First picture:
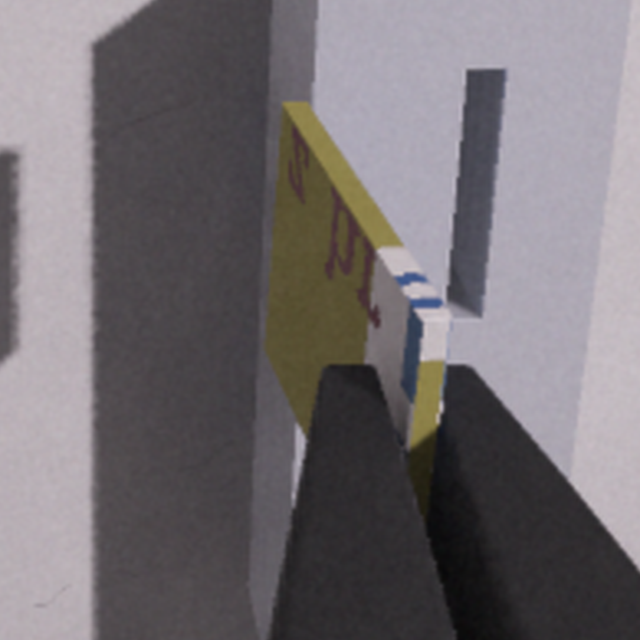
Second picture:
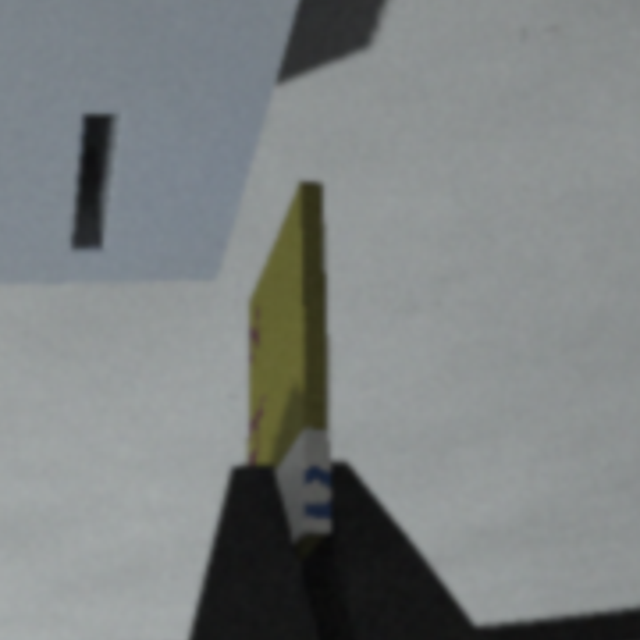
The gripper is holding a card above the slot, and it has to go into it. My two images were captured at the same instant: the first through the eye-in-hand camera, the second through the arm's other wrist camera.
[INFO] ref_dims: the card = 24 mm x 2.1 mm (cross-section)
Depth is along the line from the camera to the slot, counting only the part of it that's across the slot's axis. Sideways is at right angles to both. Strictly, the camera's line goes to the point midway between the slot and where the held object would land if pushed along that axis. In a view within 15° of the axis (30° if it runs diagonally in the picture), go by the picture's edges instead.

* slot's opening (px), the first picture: (473, 199)
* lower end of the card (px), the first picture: (284, 228)
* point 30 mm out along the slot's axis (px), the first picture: (595, 408)
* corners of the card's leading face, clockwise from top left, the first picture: (281, 101), (306, 100), (286, 346), (263, 348)
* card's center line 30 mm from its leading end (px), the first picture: (408, 454)
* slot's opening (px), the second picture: (94, 187)
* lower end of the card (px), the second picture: (283, 245)
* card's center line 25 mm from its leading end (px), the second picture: (284, 494)
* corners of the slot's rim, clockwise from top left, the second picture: (84, 114), (121, 114), (103, 249), (72, 250)
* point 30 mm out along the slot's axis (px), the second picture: (110, 487)
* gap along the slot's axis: 6.1 mm
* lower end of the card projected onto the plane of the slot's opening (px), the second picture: (275, 190)
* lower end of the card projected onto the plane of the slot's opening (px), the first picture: (272, 192)

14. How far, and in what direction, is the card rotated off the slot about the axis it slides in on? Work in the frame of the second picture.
2 degrees clockwise

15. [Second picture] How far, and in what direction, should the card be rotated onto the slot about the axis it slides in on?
2 degrees counterclockwise

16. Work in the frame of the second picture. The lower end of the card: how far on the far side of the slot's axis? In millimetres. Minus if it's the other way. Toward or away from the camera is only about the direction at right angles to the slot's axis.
4.1

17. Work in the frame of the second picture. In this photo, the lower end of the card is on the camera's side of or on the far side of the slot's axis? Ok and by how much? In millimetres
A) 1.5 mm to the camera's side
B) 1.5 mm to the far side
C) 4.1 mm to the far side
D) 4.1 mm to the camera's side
C

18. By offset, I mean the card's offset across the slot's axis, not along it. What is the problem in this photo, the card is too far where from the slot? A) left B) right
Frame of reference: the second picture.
B

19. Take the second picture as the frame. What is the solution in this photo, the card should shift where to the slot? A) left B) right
A

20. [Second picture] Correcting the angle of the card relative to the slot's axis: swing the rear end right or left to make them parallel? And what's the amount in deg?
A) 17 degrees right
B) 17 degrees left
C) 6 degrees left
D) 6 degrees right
D

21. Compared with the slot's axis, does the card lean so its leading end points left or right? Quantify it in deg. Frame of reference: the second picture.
right, 6 degrees

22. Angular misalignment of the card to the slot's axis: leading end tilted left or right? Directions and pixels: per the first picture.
left
